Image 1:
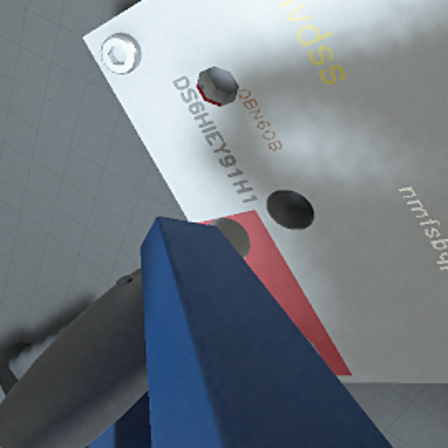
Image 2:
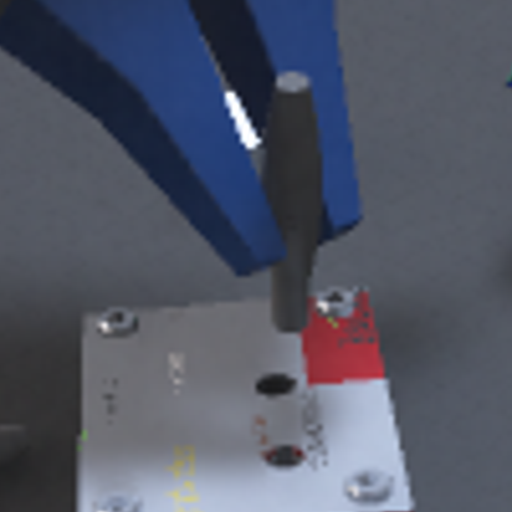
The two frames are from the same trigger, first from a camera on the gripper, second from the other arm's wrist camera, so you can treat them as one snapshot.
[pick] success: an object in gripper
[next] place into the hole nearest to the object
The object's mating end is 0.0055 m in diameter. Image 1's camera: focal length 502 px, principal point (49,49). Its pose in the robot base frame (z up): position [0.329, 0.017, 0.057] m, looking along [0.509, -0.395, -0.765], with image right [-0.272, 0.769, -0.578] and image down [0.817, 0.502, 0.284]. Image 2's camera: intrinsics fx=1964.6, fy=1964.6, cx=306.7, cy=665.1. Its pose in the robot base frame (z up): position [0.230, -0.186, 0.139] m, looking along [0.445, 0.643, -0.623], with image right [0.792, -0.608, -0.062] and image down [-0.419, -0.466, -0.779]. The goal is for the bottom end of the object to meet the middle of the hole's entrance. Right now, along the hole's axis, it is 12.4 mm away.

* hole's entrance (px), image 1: (289,209)
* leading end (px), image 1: (231,236)
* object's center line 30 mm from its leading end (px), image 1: (78,383)
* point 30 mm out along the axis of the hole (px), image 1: (224,373)
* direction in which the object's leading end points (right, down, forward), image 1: [0.69, -0.16, 0.71]
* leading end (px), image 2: (290,323)
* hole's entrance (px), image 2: (275,384)
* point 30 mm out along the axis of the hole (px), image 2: (260,199)
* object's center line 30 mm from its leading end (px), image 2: (291,144)
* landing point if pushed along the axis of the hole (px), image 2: (296,397)
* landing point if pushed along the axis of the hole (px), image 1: (256,188)
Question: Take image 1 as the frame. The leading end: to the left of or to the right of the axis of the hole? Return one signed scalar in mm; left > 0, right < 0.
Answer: 5
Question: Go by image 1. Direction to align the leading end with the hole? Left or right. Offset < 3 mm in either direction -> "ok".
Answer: right
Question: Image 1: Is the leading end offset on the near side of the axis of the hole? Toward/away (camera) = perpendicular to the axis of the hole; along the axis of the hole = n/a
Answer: yes
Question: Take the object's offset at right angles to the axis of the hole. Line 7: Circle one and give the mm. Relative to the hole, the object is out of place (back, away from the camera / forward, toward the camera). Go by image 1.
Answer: Forward, toward the camera, 1 mm
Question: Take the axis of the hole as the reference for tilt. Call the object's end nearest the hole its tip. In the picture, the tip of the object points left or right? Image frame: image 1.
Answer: right
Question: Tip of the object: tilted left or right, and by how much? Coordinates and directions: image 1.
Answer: Right by 9°
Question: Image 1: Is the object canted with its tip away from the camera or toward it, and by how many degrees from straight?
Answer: Tip away from the camera, 4°
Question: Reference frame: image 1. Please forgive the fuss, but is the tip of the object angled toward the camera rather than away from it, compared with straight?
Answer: No
